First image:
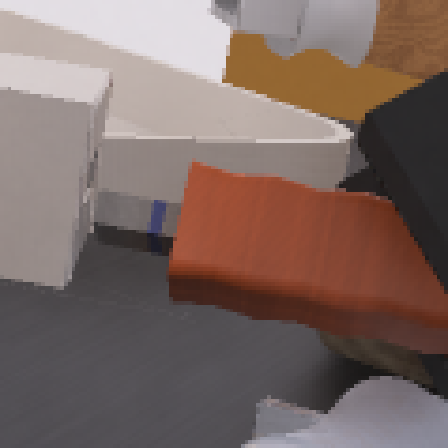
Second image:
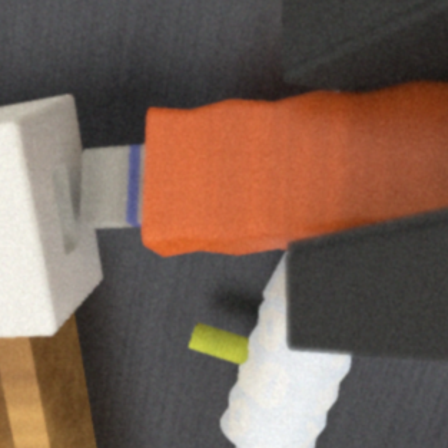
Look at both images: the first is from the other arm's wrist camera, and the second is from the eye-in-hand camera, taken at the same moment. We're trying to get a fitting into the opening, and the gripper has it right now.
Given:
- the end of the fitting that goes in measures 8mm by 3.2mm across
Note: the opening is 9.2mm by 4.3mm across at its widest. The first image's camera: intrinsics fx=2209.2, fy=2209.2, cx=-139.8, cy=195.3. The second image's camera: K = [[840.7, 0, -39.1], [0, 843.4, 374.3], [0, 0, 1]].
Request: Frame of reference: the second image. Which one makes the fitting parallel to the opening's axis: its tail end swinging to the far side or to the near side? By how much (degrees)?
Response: near side, 1 degree
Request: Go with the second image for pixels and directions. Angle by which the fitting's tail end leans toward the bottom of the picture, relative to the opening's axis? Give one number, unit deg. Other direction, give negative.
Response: 4
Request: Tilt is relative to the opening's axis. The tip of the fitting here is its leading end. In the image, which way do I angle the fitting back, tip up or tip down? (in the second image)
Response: Tip down
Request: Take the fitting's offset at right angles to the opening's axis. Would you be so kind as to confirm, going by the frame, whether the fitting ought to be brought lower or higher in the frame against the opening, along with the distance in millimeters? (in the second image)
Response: Lower, 2 mm
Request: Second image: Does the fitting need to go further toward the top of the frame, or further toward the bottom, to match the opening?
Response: Further toward the bottom
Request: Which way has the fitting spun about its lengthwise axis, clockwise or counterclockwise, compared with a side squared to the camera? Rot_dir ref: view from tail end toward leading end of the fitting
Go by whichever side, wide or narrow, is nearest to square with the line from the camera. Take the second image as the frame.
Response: clockwise
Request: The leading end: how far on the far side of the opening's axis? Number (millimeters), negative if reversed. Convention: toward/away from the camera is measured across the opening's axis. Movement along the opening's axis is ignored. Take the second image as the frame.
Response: 4
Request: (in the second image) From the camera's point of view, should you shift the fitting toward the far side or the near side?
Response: The near side
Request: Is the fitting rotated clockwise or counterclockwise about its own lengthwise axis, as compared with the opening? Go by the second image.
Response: clockwise
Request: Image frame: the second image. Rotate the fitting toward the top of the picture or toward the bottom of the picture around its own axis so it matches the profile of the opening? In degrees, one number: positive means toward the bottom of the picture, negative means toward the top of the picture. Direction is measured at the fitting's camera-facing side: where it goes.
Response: 26
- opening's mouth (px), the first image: [91, 175]
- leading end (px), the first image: [98, 216]
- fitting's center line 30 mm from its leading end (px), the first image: [417, 278]
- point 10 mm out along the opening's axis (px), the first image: [197, 193]
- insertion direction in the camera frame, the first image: [-0.97, -0.17, 0.15]
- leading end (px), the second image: [85, 189]
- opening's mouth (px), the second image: [65, 210]
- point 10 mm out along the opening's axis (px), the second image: [156, 199]
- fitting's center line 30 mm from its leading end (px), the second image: [389, 171]
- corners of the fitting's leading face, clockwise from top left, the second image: [82, 151], [91, 158], [88, 226], [79, 221]
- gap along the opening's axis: 1 mm
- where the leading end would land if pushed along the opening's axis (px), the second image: [75, 190]
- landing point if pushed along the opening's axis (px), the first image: [85, 214]
